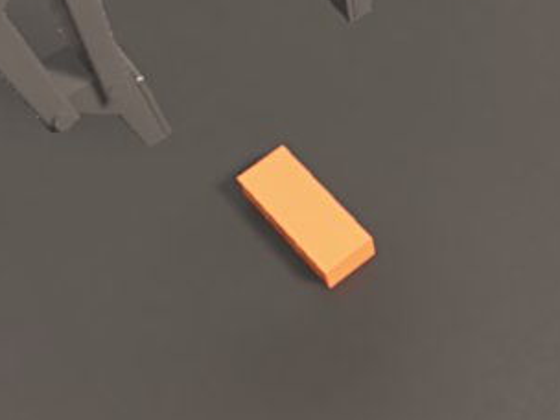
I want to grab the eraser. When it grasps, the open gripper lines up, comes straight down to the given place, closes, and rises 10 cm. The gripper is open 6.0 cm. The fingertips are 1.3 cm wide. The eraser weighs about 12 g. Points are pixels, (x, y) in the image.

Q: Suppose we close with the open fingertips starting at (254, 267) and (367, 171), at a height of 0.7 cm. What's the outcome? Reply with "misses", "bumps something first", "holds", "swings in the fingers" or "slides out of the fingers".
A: holds
